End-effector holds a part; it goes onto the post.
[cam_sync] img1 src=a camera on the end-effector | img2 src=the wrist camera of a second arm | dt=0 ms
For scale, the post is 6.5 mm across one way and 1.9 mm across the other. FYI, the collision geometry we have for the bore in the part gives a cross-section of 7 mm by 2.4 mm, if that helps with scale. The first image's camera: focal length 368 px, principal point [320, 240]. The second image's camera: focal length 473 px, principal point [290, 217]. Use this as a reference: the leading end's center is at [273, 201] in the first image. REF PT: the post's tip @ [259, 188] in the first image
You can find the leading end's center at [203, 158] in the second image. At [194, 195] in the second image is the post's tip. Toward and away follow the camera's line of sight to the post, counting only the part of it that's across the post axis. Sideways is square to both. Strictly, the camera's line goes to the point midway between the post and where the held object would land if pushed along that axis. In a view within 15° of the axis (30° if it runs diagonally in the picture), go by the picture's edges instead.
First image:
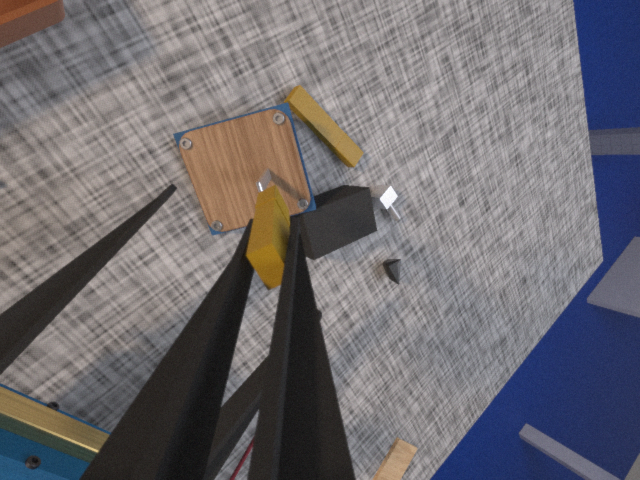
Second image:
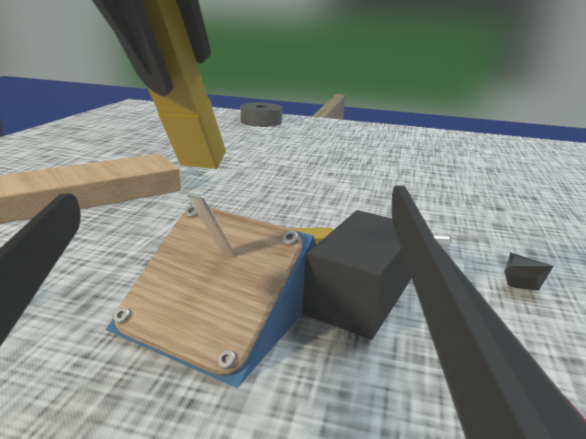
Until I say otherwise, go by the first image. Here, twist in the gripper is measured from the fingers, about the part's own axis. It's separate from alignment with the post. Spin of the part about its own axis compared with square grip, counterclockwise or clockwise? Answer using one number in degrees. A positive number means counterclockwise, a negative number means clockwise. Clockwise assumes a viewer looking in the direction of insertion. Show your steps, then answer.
Across its leading end, its midline runs from [264, 206] to [282, 197]
Square in the fingers, that would run from [263, 202] to [283, 201]
So it's rolled about 23° counterclockwise
Answer: 23
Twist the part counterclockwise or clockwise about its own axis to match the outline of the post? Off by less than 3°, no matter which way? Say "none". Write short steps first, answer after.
Across its leading end, its midline runs from [264, 206] to [282, 197]
Matched to the post, that would run from [264, 204] to [283, 199]
So it's rolled about 11° counterclockwise
Answer: Clockwise
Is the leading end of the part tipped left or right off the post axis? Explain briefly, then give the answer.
Leading end at [273, 201]
50 mm back along its center line: [271, 245]
If it were straight, that would be at [257, 242]
The difference has a component of 13.3 px right
At about 3.16 px/mm, that's 13.3 / 3.16 = 4.2 mm
Its tail end leans asin(4.2 / 50) = 5° that way, so its leading end points left
Answer: Left
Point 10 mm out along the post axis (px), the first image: [256, 193]
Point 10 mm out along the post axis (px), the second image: [183, 176]
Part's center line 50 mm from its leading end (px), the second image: [147, 9]
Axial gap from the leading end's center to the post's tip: 12.5 mm
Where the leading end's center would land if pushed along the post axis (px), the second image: [216, 183]
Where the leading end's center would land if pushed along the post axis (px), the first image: [276, 195]
